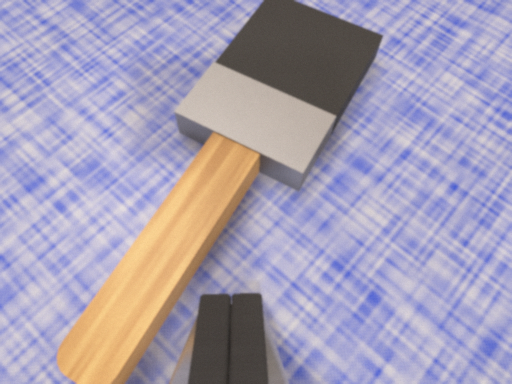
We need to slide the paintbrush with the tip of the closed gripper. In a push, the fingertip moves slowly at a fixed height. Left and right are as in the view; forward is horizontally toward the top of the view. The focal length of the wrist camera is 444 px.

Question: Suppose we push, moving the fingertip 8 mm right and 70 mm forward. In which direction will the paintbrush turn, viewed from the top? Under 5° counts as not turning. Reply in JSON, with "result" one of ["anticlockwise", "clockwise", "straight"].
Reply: {"result": "straight"}

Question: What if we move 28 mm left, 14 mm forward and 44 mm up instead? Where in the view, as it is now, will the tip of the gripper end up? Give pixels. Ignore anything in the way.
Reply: (96, 201)

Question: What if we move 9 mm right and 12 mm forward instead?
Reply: (260, 268)
